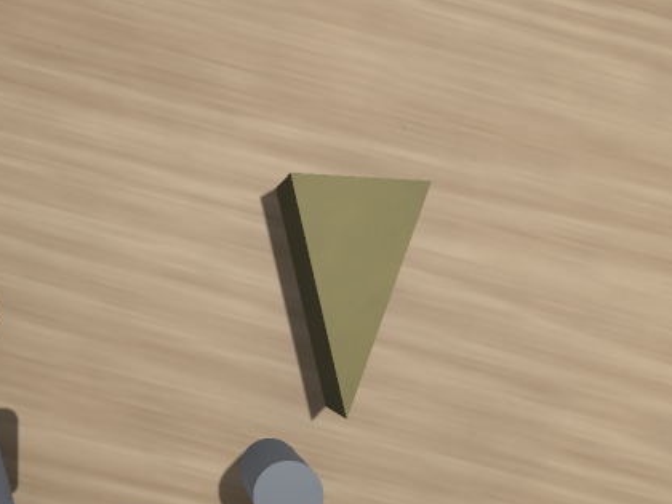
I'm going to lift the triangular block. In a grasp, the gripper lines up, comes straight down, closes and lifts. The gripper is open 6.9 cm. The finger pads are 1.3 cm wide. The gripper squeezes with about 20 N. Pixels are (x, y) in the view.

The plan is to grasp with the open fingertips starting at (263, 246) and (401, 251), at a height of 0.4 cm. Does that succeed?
Yes
